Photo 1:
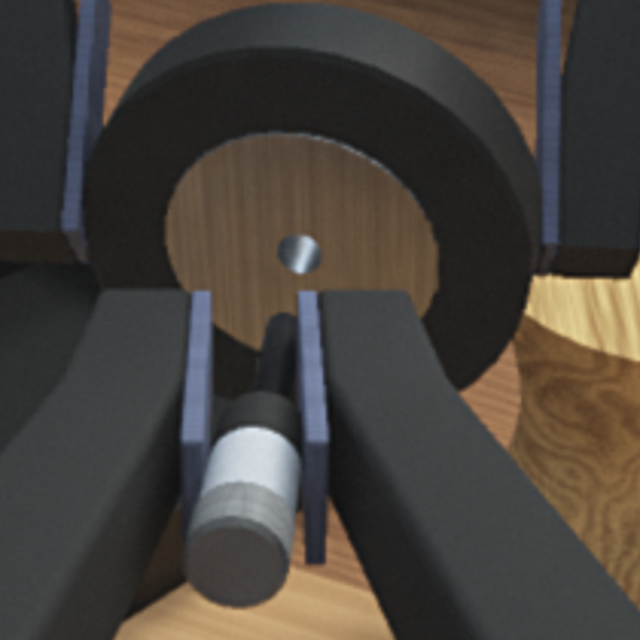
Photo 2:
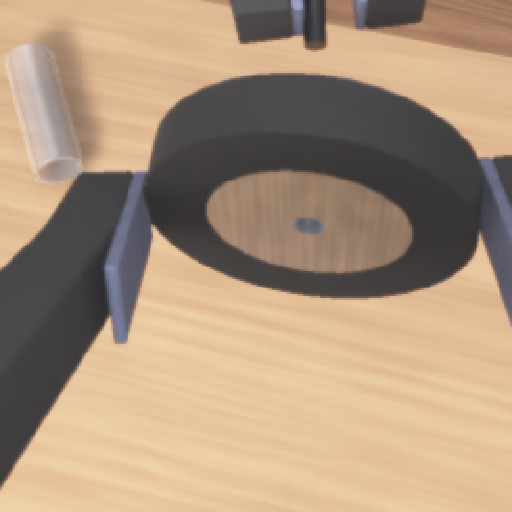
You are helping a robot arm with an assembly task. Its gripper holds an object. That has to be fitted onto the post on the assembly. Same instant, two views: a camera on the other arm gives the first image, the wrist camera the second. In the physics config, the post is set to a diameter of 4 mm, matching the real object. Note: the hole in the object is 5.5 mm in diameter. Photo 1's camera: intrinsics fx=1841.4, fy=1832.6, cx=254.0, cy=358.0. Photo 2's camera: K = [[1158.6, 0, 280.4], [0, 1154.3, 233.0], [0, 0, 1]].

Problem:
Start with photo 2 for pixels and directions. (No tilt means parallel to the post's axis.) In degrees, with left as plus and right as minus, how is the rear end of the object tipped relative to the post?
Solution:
+8.7°
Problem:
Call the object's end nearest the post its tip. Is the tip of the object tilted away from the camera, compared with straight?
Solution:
Yes
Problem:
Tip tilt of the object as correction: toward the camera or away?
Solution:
As correction, the tip should be tilted 15.0° toward the camera.
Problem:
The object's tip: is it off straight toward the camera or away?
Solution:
Away, by 15.0°.
